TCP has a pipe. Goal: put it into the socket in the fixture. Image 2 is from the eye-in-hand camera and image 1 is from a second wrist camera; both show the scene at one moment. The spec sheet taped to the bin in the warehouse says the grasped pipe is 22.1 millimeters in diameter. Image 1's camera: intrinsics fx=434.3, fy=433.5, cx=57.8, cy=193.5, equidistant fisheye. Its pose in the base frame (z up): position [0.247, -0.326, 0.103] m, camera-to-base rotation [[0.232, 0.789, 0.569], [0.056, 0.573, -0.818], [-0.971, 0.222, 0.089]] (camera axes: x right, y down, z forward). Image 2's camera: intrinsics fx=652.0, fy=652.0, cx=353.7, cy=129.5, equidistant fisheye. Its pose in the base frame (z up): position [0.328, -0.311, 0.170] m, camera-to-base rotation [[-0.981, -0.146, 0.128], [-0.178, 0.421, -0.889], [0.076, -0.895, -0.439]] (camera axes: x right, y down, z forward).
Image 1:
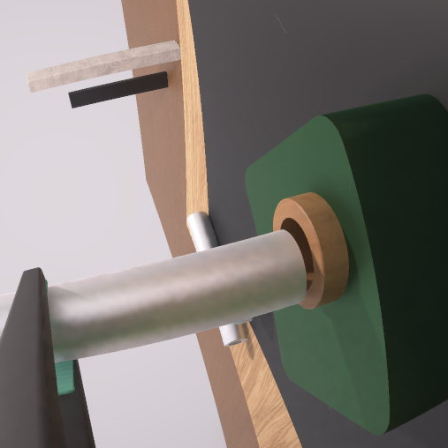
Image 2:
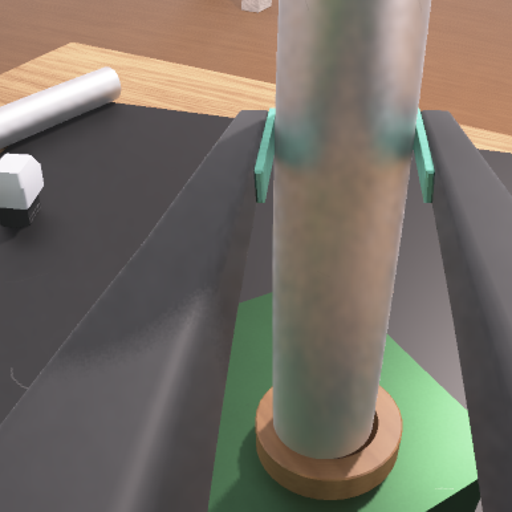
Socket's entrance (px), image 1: (295, 254)
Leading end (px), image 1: (289, 266)
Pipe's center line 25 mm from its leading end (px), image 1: (210, 288)
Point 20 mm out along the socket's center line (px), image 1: (234, 272)
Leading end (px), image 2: (322, 419)
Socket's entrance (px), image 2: (329, 419)
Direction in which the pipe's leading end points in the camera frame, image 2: [-0.08, 0.90, 0.44]
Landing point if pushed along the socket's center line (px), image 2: (322, 428)
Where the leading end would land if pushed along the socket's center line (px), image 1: (299, 263)

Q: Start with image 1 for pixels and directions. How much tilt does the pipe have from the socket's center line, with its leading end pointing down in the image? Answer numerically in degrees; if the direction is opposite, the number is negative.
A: 0

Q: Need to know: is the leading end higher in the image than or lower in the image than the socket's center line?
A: Lower

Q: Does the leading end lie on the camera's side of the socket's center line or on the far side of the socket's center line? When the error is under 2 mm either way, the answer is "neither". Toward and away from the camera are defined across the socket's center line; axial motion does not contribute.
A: neither

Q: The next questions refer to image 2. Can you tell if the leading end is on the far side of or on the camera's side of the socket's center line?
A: Camera's side

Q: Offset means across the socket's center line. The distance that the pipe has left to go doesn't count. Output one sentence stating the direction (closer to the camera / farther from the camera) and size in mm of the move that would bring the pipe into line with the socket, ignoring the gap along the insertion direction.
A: Move it 3 mm farther from the camera.
